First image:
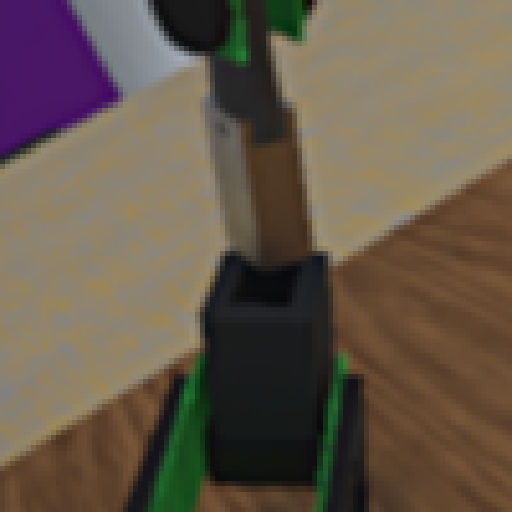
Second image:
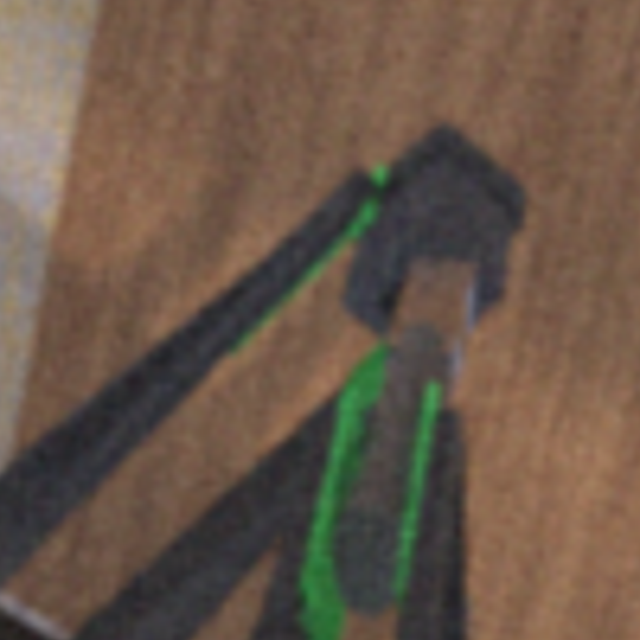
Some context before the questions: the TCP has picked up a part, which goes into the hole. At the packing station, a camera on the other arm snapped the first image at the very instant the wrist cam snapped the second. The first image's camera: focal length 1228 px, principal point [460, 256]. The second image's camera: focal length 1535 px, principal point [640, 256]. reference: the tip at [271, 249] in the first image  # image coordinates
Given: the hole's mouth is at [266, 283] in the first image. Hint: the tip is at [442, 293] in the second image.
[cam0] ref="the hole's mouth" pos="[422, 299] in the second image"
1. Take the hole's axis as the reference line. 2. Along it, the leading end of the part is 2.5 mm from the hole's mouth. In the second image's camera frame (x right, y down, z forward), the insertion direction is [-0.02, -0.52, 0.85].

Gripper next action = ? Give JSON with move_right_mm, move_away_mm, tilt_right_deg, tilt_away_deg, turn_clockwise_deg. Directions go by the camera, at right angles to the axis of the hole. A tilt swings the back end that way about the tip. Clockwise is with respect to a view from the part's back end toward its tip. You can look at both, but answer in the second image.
{"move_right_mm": -2.2, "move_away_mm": 2.9, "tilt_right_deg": 3, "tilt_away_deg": 2, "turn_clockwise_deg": 38}
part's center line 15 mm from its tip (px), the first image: [252, 135]
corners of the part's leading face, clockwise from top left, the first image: [229, 244], [278, 226], [313, 254], [264, 274]
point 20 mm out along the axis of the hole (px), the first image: [251, 129]
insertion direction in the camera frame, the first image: [0.00, 0.86, 0.52]
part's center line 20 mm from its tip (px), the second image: [415, 390]
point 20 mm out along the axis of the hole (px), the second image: [402, 401]
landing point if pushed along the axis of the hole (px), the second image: [444, 281]
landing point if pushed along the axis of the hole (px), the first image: [273, 267]
